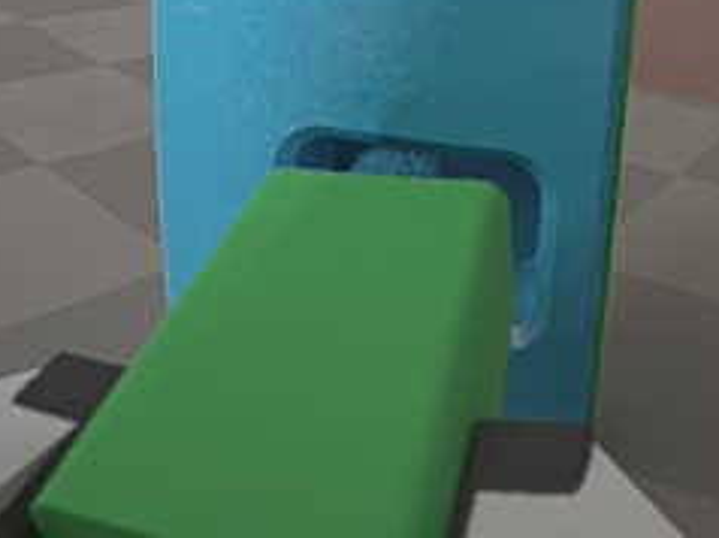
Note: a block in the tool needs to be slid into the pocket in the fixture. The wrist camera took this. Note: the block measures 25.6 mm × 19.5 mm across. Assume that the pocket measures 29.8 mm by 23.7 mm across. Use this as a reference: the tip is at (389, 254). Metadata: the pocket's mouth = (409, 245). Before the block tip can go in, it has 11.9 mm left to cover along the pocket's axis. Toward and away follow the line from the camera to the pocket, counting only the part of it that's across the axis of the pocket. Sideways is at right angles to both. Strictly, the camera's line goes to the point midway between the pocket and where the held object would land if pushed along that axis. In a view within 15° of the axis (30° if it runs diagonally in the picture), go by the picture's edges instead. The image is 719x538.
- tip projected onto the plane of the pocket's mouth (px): (412, 207)
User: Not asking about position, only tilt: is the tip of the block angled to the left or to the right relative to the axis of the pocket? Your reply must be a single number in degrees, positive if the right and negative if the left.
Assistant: -2
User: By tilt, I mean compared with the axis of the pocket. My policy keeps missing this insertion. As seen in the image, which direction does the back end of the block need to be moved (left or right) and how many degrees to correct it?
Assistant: Left, 2 degrees
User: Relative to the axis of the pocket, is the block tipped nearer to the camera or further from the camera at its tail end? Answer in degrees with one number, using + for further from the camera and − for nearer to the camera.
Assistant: 5
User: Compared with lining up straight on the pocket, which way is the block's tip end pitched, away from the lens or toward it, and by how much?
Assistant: Toward the lens, 5°
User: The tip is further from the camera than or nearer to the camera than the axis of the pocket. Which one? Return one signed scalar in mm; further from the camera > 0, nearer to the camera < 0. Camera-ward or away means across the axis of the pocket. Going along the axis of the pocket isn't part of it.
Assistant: -4.8
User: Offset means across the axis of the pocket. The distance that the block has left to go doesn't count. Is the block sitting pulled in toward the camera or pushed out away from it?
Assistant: Pulled in toward the camera, 4.8 mm.
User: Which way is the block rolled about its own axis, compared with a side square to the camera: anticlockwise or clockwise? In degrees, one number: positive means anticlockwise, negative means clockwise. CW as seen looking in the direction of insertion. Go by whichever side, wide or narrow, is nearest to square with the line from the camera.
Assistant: 23
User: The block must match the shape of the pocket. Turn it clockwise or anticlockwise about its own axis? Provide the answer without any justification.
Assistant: clockwise
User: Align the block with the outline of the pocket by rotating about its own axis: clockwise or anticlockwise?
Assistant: clockwise
